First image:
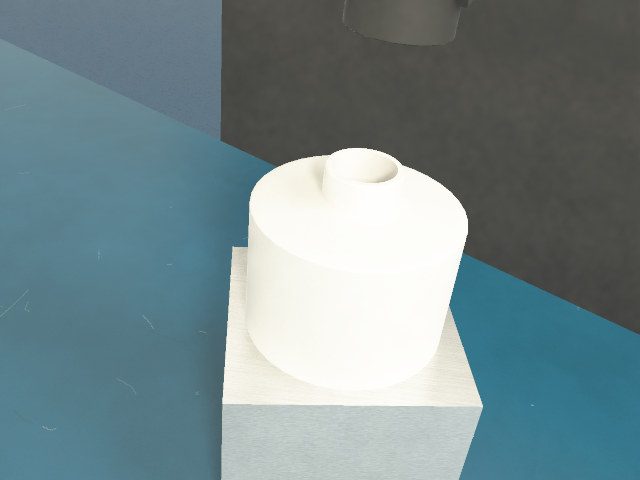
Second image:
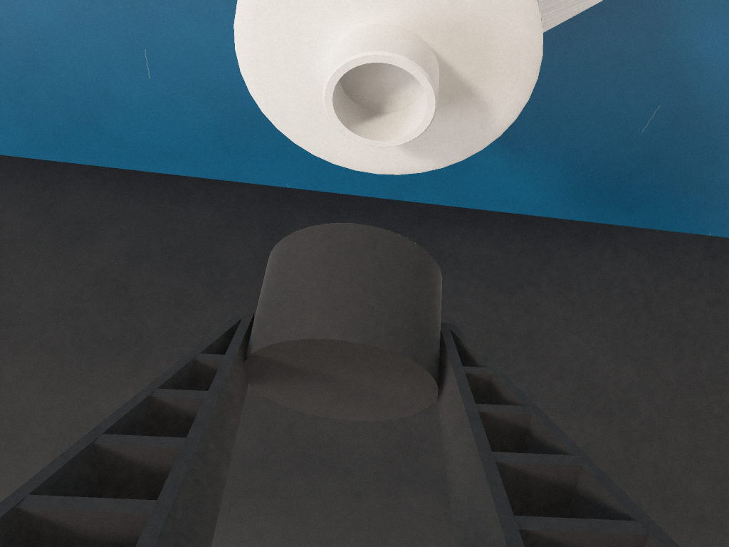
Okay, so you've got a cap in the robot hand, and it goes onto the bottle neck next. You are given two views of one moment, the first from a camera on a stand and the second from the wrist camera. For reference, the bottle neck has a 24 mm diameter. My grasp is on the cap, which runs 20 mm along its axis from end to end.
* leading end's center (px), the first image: [398, 28]
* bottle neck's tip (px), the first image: [365, 166]
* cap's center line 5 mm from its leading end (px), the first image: [401, 9]
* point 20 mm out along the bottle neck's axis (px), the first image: [374, 103]
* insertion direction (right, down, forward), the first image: [-0.09, 0.82, 0.57]
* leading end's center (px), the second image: [354, 276]
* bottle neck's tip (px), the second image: [379, 104]
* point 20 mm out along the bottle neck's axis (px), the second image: [369, 171]
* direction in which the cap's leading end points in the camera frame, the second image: [0.10, -0.82, 0.56]
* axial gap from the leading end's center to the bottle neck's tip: 0.0399 m
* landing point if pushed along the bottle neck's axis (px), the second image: [375, 127]
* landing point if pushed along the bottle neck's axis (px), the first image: [377, 159]

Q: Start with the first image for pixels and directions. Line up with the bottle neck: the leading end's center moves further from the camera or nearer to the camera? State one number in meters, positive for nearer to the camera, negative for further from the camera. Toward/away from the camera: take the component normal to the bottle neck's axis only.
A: 0.0053

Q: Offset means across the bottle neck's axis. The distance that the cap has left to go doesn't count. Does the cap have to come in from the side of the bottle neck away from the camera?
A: Yes

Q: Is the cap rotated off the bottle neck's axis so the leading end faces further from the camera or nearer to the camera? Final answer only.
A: nearer

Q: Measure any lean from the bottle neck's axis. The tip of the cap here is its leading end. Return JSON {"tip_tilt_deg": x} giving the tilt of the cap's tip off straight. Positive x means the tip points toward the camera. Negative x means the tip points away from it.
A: {"tip_tilt_deg": 2.6}

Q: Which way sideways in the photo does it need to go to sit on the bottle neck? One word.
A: left

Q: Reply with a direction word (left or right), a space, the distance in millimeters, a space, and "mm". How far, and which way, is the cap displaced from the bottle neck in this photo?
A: right 3.4 mm

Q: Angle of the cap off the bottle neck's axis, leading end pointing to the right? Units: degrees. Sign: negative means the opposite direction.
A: -1.2

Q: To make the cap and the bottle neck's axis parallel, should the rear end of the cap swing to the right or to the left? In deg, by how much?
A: left, 1.2°
